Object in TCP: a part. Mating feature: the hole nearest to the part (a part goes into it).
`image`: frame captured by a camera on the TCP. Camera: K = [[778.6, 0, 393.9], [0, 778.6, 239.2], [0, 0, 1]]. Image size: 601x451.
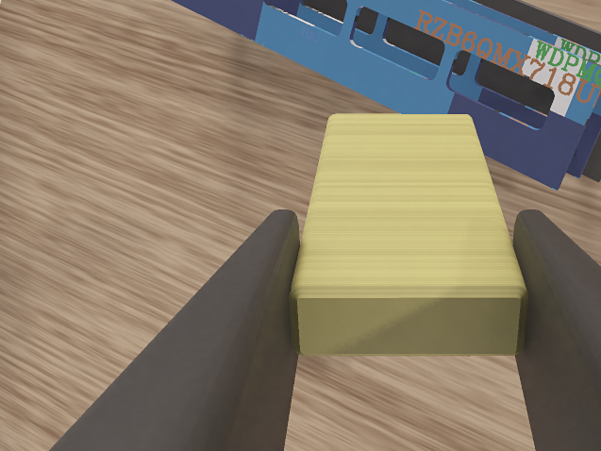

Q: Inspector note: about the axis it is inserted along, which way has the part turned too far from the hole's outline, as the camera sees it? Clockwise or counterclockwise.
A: counterclockwise

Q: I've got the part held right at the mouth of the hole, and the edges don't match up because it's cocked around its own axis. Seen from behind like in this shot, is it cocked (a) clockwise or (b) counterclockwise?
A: b

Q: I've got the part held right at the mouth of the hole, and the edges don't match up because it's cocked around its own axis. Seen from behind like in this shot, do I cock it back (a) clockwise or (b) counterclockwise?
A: a

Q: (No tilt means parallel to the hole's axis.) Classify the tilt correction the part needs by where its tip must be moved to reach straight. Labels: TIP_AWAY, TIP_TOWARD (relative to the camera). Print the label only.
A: TIP_TOWARD

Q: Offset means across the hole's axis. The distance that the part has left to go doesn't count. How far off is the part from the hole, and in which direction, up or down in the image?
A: 5.0 mm down

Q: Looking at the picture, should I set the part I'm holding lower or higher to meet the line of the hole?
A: higher

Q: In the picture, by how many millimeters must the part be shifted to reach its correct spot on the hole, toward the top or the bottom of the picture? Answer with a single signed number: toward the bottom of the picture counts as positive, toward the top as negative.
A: -5.0 mm

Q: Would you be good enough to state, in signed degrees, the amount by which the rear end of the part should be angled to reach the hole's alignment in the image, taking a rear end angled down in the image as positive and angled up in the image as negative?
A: -18°

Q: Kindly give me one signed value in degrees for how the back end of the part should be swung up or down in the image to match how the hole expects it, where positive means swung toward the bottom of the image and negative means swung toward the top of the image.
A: -18°

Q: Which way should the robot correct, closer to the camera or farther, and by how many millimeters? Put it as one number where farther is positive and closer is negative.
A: +1.9 mm
